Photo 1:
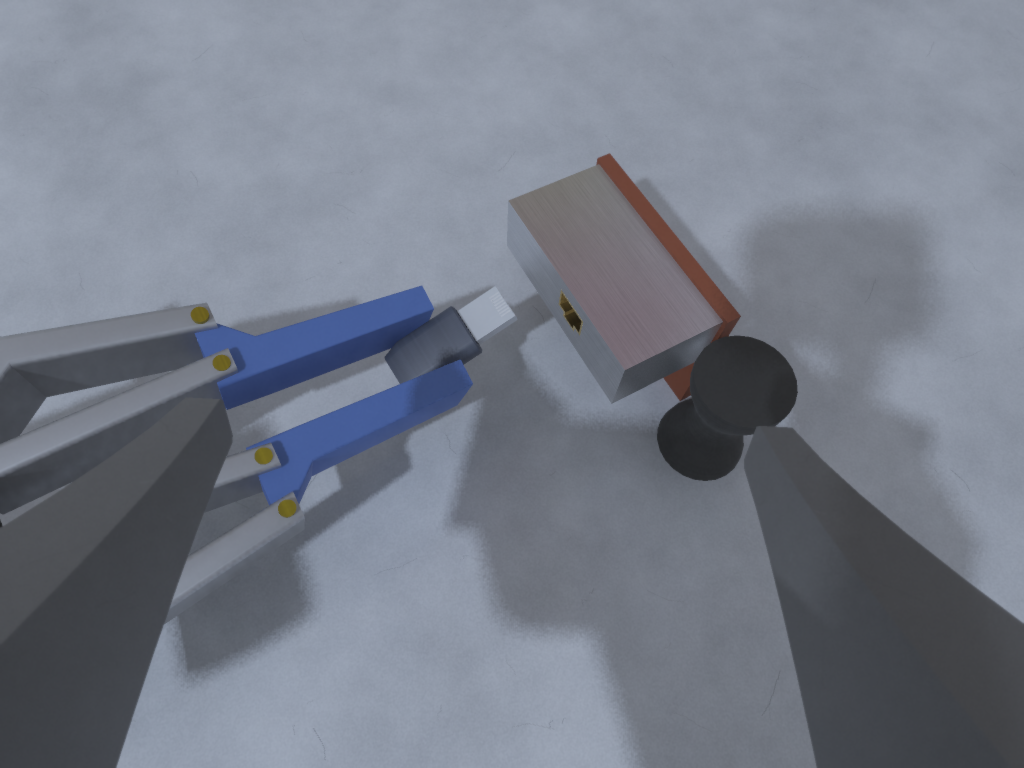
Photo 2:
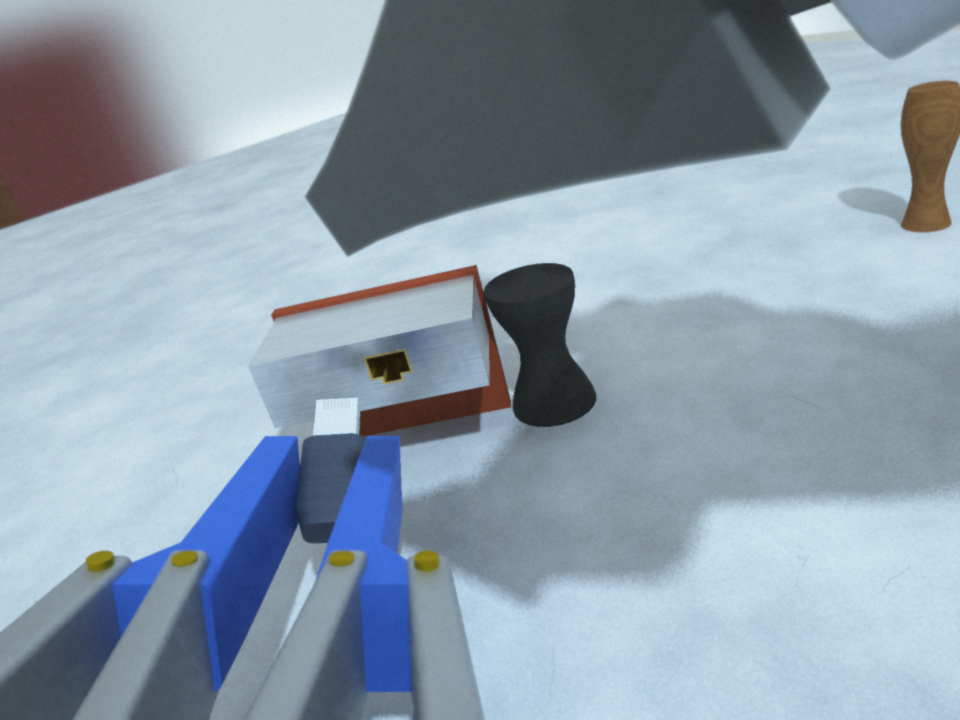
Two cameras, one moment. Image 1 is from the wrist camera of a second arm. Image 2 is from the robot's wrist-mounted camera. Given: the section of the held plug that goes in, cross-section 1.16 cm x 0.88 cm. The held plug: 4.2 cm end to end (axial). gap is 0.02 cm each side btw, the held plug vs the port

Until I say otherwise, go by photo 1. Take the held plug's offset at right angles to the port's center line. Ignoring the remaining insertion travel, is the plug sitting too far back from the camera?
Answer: Yes.
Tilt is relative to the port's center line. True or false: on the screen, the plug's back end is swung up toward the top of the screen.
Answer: False
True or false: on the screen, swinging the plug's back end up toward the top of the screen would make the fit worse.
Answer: False
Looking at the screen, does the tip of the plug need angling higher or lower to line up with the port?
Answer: Lower
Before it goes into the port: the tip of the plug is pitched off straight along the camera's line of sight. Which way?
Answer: Toward the lens
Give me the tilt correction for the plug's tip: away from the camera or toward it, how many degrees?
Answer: Away from the camera, 15°
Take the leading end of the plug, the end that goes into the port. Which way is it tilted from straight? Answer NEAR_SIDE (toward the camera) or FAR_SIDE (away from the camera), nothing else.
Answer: NEAR_SIDE
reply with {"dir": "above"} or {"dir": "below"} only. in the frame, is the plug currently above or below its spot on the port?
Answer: {"dir": "above"}
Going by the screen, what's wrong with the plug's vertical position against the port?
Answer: It's high
